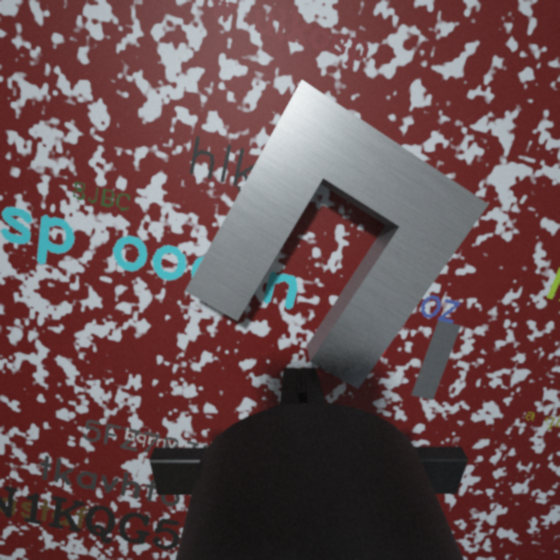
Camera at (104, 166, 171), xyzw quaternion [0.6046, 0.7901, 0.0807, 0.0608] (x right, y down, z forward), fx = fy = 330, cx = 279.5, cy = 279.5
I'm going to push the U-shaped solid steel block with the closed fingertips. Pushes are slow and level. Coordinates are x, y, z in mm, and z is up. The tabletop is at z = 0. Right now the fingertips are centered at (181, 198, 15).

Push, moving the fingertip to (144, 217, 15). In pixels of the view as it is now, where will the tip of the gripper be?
(356, 319)

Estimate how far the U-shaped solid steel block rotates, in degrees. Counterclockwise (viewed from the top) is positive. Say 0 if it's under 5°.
18

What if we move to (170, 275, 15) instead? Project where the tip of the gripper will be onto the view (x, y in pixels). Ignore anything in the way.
(448, 393)

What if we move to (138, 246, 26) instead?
(425, 331)

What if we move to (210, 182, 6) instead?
(257, 407)
